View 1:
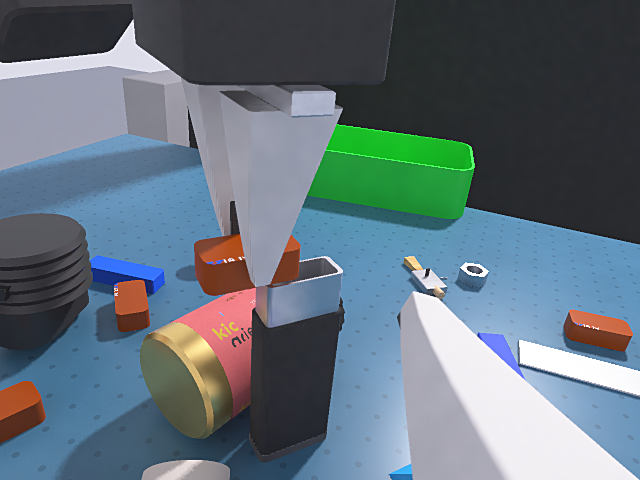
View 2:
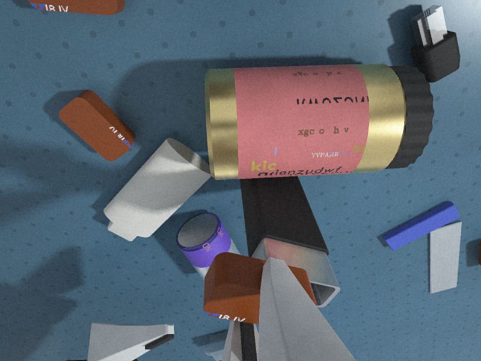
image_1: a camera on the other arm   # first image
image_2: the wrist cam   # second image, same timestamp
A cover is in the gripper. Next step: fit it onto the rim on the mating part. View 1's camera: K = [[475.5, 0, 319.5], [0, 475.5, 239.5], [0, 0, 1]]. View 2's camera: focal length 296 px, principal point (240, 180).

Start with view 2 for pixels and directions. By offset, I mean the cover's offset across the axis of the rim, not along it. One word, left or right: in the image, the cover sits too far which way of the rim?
left

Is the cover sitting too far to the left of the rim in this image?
Yes

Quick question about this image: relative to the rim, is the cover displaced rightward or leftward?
It's displaced leftward.

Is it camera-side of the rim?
Yes.

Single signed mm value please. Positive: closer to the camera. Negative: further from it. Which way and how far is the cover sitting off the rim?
14.4

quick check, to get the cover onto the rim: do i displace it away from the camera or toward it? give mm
away from the camera, 14.4 mm
